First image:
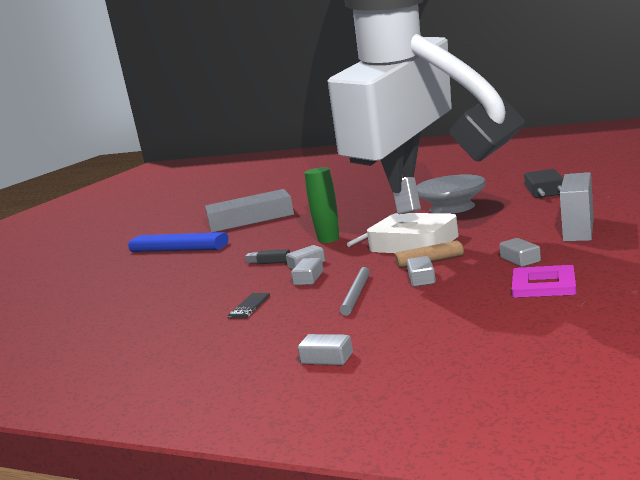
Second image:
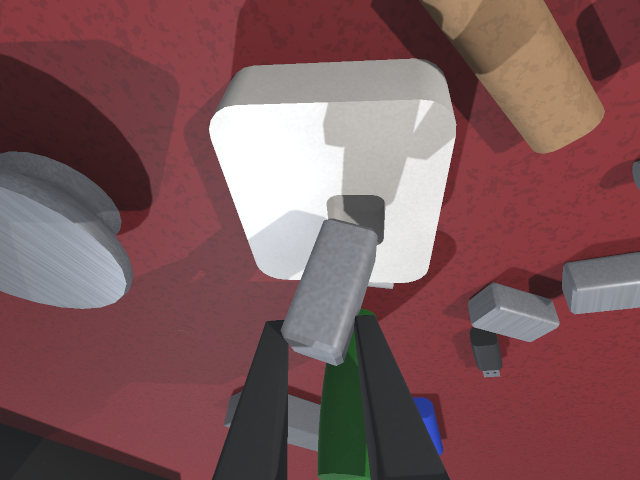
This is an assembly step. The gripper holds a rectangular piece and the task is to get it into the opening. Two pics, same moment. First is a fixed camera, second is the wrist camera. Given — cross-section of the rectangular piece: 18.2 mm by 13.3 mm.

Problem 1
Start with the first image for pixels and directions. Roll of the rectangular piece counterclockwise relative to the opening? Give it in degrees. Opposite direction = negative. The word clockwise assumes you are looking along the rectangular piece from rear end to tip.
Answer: -3.0

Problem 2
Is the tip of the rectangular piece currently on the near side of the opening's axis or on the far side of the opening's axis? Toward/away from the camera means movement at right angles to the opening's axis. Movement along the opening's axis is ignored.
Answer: Near side

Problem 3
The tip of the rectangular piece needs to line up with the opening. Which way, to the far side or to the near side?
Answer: Far side

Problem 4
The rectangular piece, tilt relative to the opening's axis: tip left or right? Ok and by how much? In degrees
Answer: 3.4° right

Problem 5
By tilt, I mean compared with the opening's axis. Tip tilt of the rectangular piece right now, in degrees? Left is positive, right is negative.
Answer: -3.4°

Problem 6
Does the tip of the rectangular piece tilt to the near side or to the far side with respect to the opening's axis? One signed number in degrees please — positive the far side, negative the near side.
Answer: -19.9

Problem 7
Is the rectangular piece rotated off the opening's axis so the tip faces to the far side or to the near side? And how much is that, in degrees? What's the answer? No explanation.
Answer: 19.9° to the near side
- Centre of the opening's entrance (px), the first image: [404, 224]
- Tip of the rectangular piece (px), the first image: [409, 212]
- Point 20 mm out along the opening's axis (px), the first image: [401, 202]
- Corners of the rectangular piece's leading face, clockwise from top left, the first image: [398, 214], [413, 210], [420, 210], [405, 213]
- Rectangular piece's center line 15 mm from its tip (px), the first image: [406, 195]
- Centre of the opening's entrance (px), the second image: [356, 222]
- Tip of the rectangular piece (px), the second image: [352, 238]
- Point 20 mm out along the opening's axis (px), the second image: [352, 280]
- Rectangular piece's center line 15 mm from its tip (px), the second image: [333, 292]
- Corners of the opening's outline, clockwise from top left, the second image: [325, 195], [386, 195], [383, 246], [331, 245]
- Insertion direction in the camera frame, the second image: [0.09, -0.76, 0.64]
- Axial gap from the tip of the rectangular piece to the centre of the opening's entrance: 11.5 mm
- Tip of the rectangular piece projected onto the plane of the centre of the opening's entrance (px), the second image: [354, 206]
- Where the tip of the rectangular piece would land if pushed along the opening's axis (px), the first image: [411, 224]
